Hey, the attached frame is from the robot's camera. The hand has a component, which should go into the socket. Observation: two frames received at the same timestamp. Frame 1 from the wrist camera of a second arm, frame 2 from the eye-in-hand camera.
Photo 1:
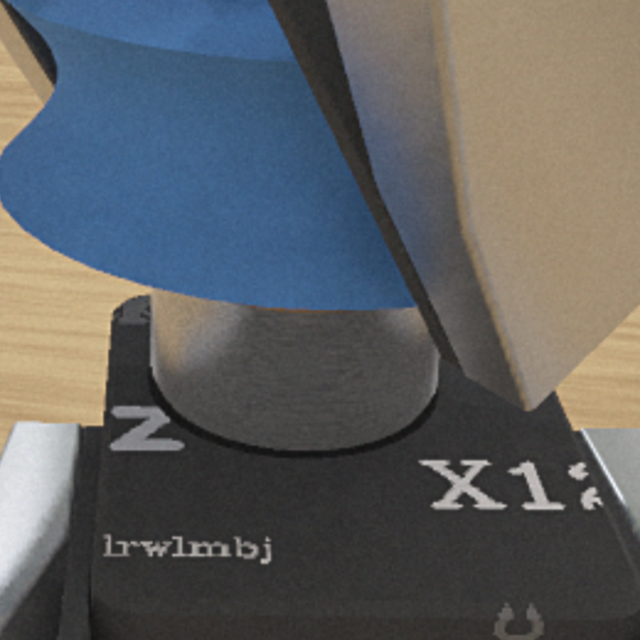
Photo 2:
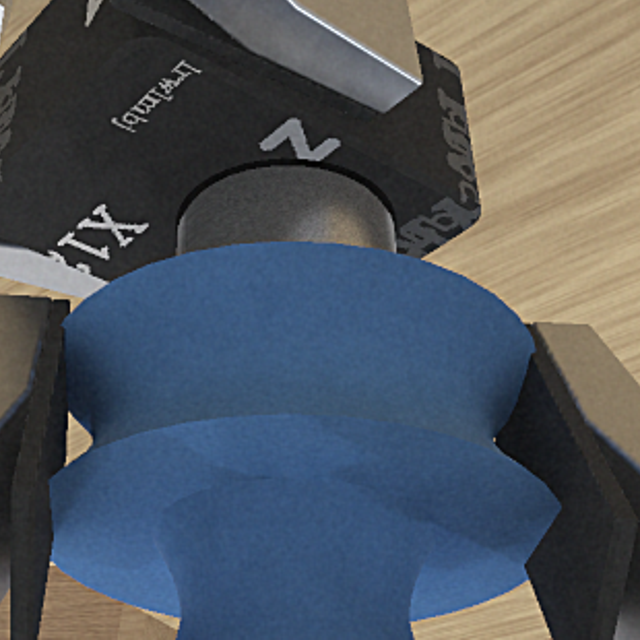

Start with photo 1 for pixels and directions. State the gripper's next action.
It's lined up and straight, so slide it straight in.

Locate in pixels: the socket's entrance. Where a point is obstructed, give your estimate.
[291, 379]

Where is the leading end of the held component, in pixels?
[292, 377]

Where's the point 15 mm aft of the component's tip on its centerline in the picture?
[300, 232]

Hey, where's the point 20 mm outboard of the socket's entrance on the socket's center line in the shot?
[301, 183]

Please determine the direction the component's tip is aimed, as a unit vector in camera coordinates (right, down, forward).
[0.00, 0.91, 0.42]

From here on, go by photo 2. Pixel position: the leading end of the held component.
[285, 229]

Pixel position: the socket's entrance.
[285, 227]

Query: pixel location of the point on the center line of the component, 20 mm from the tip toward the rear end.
[288, 372]

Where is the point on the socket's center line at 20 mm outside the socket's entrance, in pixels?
[289, 369]

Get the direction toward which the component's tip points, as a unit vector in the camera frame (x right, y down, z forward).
[0.05, -0.77, 0.64]

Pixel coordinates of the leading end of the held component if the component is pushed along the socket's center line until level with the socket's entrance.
[285, 228]

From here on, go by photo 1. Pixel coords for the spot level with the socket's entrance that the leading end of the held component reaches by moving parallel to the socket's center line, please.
[292, 379]

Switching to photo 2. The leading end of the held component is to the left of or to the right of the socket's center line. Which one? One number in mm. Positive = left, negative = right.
0.0
